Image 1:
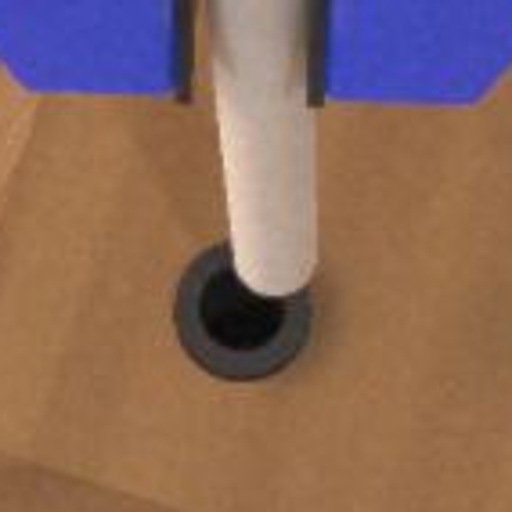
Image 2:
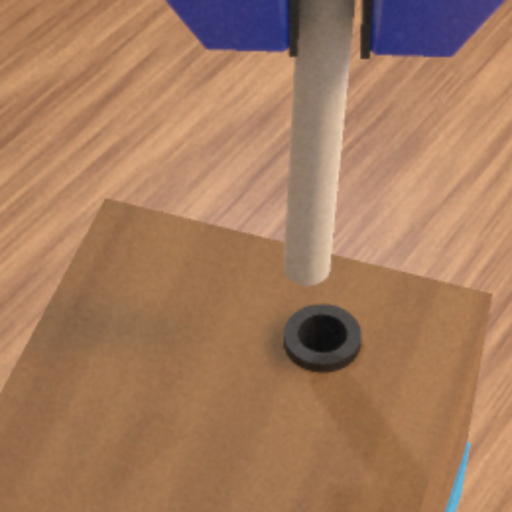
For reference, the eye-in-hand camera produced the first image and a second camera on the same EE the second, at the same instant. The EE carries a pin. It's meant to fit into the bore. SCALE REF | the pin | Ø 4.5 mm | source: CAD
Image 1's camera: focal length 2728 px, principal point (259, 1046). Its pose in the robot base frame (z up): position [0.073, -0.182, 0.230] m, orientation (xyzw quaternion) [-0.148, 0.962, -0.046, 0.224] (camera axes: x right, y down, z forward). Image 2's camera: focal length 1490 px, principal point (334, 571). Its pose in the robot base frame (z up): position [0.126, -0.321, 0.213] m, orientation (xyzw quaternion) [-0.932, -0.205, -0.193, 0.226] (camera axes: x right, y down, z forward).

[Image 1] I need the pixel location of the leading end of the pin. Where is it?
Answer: (275, 254)
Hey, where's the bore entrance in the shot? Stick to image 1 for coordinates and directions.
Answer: (242, 307)
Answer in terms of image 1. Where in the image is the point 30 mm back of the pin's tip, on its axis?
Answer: (260, 22)
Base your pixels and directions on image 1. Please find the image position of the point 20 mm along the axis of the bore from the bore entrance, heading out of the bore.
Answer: (245, 192)
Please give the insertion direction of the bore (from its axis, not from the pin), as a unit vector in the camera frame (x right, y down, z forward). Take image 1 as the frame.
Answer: [-0.01, 0.02, 1.00]
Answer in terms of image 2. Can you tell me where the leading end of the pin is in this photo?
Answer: (306, 267)
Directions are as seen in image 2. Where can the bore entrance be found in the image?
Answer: (322, 333)
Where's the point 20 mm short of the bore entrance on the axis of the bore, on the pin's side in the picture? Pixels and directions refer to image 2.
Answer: (326, 189)
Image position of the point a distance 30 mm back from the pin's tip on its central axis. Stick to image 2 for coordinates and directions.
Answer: (325, 12)
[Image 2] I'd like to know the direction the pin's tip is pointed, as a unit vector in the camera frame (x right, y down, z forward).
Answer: [-0.07, 0.50, 0.87]
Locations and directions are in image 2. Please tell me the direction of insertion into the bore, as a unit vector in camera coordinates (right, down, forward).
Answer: [-0.03, 0.52, 0.86]
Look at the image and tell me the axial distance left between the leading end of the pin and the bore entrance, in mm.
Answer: 9.7 mm
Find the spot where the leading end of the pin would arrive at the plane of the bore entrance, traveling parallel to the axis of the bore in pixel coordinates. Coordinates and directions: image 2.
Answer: (305, 333)
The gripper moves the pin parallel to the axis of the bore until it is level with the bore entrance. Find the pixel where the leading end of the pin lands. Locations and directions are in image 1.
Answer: (272, 307)
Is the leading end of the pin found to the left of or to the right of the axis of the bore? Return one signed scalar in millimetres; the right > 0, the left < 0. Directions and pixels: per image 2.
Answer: -1.7
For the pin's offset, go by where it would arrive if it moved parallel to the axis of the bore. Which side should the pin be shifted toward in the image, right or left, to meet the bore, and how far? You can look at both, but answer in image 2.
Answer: Right, 1.7 mm
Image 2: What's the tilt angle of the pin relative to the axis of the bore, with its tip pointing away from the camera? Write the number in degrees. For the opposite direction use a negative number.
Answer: 1
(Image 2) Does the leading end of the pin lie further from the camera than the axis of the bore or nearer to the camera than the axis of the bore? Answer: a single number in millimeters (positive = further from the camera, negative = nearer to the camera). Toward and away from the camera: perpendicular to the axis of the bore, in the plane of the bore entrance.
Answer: -0.1
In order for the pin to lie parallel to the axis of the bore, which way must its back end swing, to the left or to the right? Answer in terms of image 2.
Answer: left
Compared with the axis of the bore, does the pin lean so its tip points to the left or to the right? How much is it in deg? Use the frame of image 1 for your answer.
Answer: right, 2 degrees
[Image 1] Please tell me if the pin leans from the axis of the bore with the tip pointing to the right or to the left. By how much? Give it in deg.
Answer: right, 2 degrees
